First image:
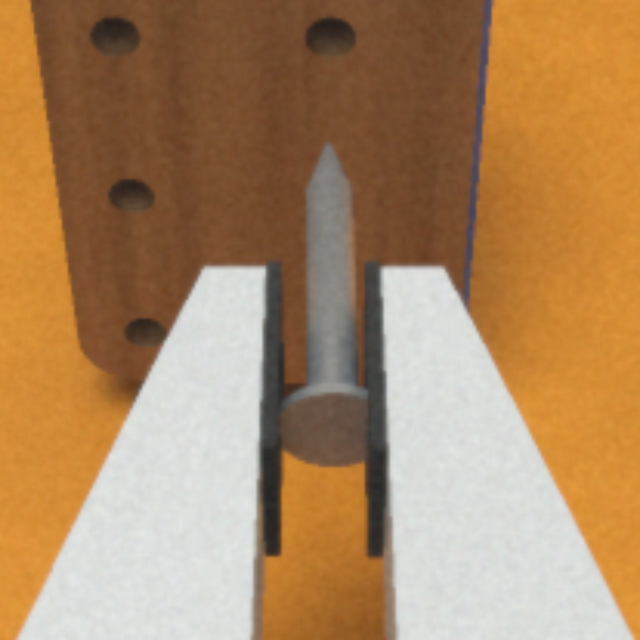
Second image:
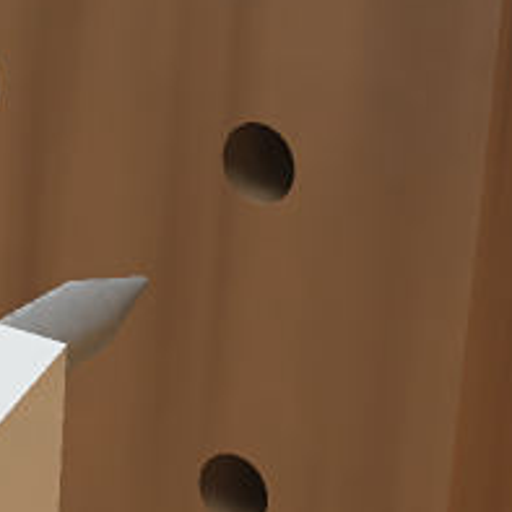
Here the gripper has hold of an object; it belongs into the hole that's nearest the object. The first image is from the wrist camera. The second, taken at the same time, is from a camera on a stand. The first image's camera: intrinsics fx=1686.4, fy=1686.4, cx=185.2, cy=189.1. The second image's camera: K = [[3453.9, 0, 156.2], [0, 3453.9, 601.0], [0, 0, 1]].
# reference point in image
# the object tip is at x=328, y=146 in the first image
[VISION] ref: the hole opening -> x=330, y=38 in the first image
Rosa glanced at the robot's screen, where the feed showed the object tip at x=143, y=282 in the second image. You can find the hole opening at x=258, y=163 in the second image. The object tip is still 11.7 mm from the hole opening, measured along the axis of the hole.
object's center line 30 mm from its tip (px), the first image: x=333, y=395
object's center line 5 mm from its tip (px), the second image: x=95, y=310
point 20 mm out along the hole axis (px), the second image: x=61, y=260
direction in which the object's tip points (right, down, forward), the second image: [0.52, -0.38, 0.76]
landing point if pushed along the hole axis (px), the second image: x=254, y=225
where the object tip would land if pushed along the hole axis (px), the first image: x=330, y=69
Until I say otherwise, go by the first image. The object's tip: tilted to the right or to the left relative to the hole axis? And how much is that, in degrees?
left, 1.8°
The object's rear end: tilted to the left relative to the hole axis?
no
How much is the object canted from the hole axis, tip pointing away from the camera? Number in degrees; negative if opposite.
-1.1
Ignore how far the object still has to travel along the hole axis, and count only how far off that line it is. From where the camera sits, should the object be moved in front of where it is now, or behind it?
in front
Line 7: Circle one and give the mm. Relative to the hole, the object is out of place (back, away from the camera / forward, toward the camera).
Back, away from the camera, 4 mm
